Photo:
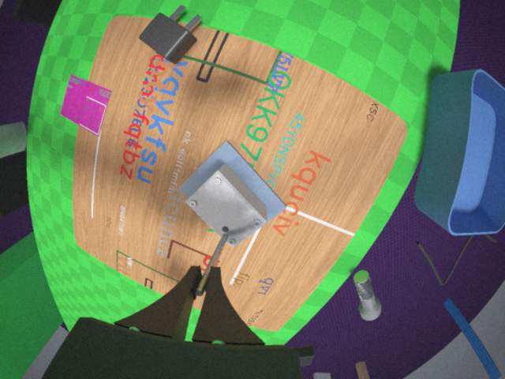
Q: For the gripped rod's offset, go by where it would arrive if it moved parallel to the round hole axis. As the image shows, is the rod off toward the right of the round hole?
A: Yes
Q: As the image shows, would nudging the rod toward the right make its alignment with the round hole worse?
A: Yes
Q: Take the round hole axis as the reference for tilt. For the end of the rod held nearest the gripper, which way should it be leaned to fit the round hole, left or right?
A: right
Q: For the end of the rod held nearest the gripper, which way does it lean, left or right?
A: left
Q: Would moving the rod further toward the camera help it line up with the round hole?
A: Yes
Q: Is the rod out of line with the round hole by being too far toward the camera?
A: No
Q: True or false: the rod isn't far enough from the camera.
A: False
